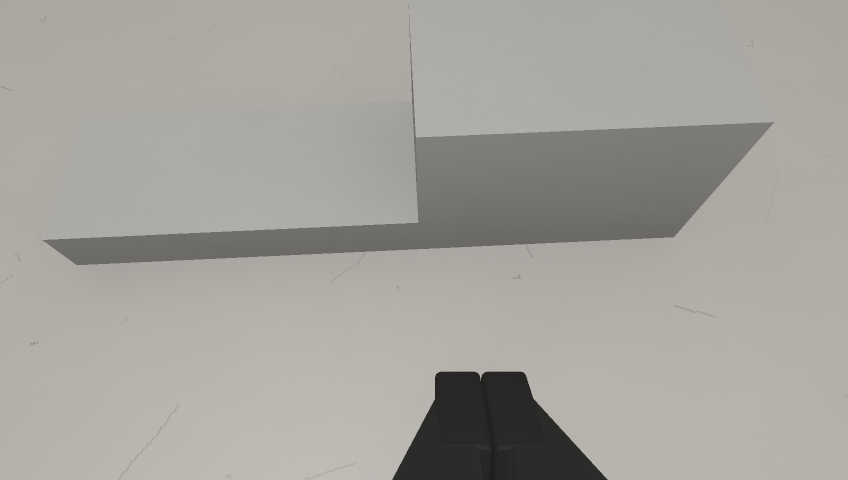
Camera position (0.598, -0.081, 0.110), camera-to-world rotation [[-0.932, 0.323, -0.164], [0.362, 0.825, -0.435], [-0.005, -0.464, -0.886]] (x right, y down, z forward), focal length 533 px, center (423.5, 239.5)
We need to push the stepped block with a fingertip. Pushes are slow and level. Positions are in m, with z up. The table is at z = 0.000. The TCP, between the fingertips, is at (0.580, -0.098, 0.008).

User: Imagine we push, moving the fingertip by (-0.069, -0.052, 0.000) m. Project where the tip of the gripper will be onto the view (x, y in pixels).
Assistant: (645, 93)

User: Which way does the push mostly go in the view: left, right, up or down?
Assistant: up

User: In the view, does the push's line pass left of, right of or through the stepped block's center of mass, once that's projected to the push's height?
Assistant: Right of it

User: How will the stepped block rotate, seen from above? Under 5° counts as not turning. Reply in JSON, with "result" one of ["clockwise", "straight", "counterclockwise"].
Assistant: {"result": "counterclockwise"}

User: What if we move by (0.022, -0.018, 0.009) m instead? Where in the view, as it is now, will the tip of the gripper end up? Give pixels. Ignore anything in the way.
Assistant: (331, 332)

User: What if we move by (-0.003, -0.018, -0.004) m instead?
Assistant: (456, 310)

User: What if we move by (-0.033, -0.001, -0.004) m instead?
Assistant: (621, 330)

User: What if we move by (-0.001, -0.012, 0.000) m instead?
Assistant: (461, 330)
